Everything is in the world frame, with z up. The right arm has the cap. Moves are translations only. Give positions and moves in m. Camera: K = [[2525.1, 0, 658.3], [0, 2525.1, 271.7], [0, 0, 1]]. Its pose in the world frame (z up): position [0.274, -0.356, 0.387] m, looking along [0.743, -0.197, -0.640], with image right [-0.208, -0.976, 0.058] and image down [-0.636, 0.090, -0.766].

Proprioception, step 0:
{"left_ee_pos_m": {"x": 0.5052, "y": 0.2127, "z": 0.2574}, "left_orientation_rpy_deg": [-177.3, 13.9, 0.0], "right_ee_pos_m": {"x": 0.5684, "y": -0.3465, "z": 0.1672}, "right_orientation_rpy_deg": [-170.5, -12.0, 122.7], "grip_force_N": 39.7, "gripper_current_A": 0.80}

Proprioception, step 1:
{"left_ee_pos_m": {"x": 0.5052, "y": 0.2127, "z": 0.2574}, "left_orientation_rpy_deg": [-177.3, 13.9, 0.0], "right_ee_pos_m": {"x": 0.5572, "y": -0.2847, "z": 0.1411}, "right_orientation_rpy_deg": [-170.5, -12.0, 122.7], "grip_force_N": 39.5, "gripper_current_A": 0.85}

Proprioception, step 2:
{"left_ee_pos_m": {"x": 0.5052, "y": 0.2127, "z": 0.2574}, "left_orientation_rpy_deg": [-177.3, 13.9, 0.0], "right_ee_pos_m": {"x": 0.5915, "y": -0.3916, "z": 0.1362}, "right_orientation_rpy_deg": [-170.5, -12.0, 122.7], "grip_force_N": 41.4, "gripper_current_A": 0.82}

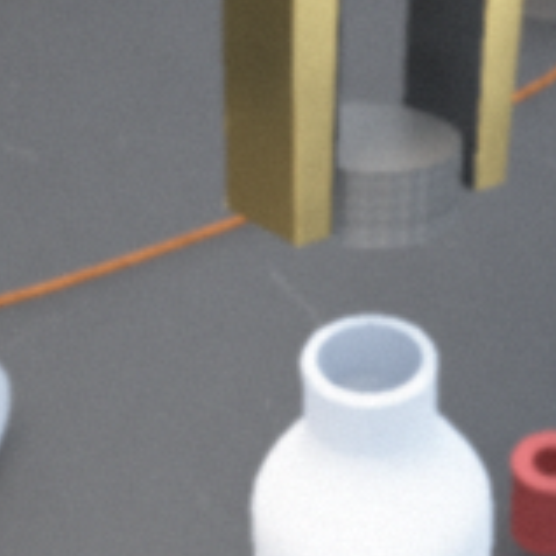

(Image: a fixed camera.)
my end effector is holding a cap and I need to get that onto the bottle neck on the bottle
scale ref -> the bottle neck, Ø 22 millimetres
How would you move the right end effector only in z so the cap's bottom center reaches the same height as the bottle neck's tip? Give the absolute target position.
{"x": 0.5915, "y": -0.3916, "z": 0.1088}
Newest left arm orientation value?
[-177.3, 13.9, 0.0]
